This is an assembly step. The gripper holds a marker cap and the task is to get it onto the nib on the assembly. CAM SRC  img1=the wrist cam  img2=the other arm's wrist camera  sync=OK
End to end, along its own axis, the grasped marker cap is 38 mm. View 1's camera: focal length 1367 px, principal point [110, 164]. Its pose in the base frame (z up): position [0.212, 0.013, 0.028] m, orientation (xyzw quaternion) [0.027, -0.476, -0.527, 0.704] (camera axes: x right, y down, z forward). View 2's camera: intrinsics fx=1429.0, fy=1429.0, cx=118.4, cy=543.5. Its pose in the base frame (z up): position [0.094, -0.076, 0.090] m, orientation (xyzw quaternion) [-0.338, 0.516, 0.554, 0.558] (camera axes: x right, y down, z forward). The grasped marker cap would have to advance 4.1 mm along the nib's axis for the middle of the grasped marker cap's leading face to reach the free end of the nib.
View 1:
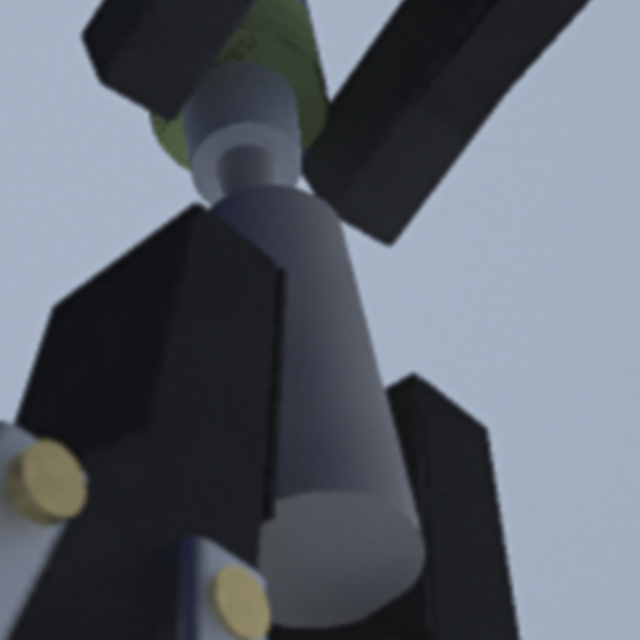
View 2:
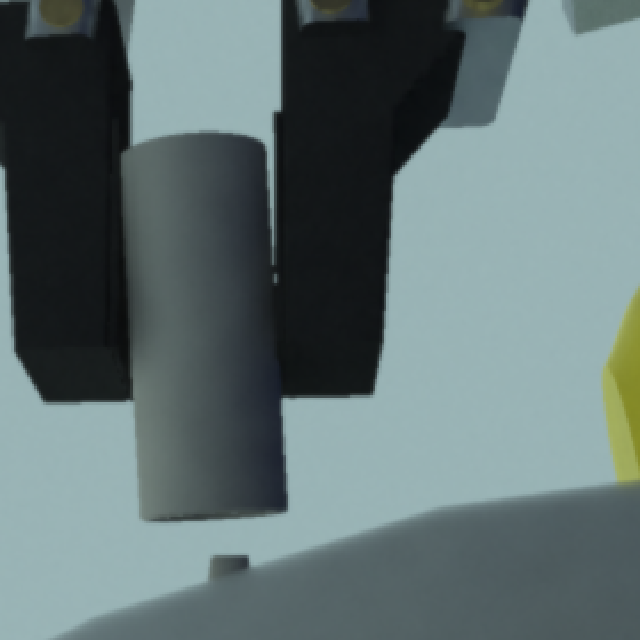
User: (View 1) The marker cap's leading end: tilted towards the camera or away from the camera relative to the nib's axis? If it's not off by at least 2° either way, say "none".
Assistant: none
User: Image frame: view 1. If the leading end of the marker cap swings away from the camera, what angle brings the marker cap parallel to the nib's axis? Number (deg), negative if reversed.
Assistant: 1
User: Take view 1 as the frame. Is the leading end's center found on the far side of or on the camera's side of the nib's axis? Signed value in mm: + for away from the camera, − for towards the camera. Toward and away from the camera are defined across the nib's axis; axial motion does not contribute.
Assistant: 1
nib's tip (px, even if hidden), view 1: [251, 214]
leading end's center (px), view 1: [265, 247]
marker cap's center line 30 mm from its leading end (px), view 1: [307, 483]
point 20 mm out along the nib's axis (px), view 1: [267, 348]
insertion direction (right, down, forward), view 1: [0.02, -0.55, 0.83]
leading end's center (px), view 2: [214, 516]
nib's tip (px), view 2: [229, 555]
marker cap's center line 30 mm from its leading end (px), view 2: [197, 228]
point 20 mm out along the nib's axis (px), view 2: [225, 362]
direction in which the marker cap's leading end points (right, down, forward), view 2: [0.06, 1.00, -0.03]
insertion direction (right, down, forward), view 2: [0.02, 1.00, -0.03]
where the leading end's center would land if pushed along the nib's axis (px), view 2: [214, 556]
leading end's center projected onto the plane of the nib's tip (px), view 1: [262, 222]
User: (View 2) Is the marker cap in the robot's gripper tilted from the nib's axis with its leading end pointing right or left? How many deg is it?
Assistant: right, 2°
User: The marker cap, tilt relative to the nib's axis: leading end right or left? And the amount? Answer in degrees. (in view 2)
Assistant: right, 2°
